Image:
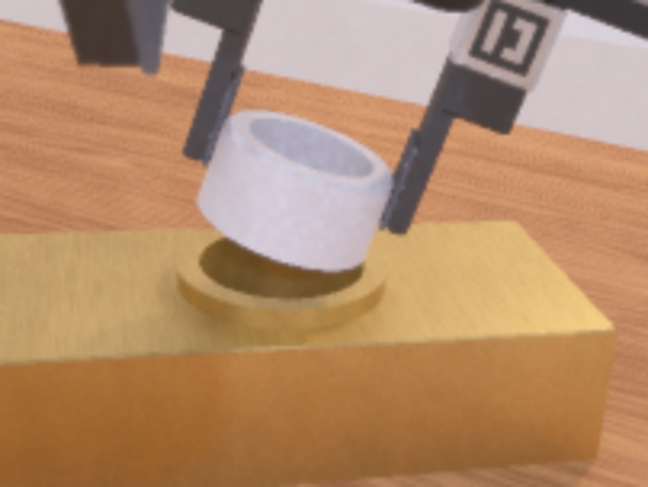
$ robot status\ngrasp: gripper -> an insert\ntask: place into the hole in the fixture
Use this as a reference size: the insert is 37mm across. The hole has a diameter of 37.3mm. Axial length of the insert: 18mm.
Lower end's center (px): (282,224)
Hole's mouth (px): (282,261)
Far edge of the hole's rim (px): (284,229)
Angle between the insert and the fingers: 0°
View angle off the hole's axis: 65°
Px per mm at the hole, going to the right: 4.4
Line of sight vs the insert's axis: 69°
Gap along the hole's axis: 14.9 mm
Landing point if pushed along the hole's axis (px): (279,288)
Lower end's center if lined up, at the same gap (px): (285,200)
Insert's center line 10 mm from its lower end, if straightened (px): (284,180)
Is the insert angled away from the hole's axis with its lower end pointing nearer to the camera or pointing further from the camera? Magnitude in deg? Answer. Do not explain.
0°
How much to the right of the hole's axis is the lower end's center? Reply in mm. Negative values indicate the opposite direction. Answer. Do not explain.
-0.4
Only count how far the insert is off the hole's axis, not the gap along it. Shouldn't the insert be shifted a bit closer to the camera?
No
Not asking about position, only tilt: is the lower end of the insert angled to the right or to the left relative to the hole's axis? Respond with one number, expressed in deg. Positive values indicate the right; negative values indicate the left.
-16
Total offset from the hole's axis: 13.9 mm
